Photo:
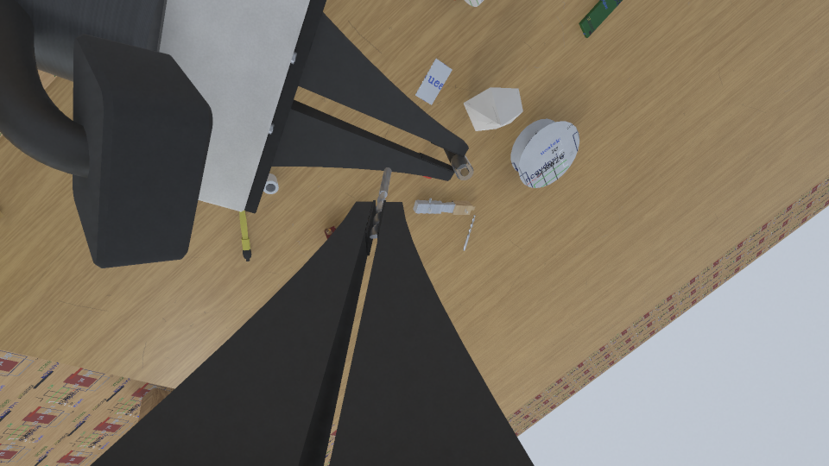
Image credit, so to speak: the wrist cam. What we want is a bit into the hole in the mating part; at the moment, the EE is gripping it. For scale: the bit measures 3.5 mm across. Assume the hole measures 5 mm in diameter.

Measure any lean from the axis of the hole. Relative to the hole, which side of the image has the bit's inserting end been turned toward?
Right
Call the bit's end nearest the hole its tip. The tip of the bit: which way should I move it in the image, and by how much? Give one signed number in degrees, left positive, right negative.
6°
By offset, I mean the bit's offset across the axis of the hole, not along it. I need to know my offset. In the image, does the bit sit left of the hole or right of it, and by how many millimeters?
Left of it, 36 mm
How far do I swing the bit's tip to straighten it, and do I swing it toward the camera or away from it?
4°, toward the camera
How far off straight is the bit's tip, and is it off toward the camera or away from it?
4°, away from the camera
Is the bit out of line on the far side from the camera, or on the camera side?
On the camera side, 28 mm.
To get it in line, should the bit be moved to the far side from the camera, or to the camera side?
To the far side from the camera, 28 mm.
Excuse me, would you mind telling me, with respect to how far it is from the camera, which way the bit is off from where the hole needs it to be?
Too near the camera
